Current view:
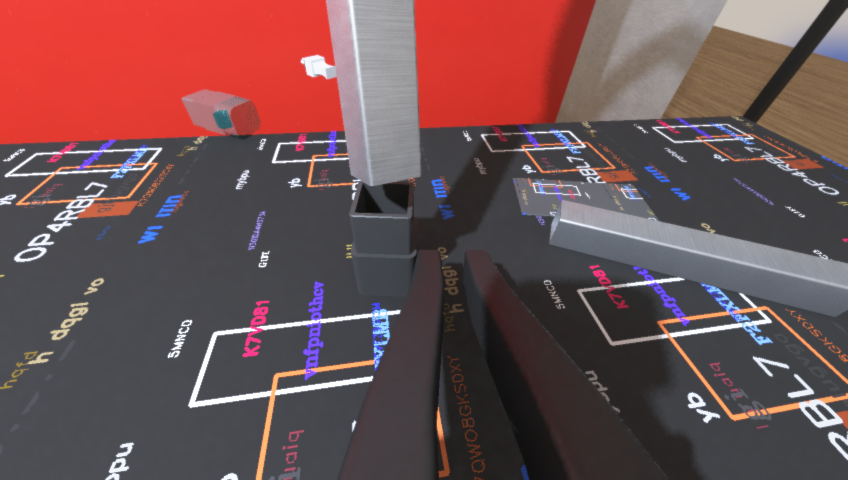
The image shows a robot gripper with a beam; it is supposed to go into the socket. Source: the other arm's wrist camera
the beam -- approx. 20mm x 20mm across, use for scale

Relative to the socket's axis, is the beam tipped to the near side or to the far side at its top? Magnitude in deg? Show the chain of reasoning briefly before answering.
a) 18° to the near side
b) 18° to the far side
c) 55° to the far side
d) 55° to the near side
If it were straight, the beam would be seen about 57° from end-on
It's seen about 75° from end-on
Its top leans 75 - 57 = 18° to the far side, so its tip points to the near side
Answer: b
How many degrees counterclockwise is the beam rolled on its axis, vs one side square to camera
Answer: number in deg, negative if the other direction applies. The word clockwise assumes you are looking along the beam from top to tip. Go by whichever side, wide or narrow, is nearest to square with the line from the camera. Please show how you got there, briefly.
Across its tip, its midline runs from (359, 179) to (409, 170)
Square to the camera, that would run from (357, 177) to (412, 173)
So it's rolled about 24° counterclockwise
Answer: +24
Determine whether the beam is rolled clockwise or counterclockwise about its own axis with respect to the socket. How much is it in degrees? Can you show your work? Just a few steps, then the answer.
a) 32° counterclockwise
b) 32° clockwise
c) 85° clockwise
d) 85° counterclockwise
Across its tip, its midline runs from (359, 179) to (409, 170)
Matched to the socket, that would run from (358, 175) to (412, 174)
So it's rolled about 32° counterclockwise
Answer: a
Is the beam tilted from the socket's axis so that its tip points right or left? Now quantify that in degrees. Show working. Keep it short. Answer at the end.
Tip at (385, 175)
50 mm back along its center line: (369, 6)
If it were straight, that would be at (375, 5)
The difference has a component of 5.9 px left
At about 3.71 px/mm, that's 5.9 / 3.71 = 1.6 mm
Its top leans asin(1.6 / 50) = 2° that way, so its tip points right
Answer: Right, 2°
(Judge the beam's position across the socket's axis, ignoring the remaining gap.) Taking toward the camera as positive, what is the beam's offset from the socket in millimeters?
7.1 mm
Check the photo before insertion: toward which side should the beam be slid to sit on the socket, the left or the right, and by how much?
The left, 1.2 mm
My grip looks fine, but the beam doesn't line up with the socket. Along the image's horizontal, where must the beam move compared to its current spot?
To the left of it.
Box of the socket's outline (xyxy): [354, 182, 409, 214]
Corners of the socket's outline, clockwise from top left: (362, 182), (409, 184), (407, 214), (354, 212)
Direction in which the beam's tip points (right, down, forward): [0.04, 0.89, 0.45]
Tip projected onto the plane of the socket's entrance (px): (387, 208)
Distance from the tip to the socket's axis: 7.2 mm
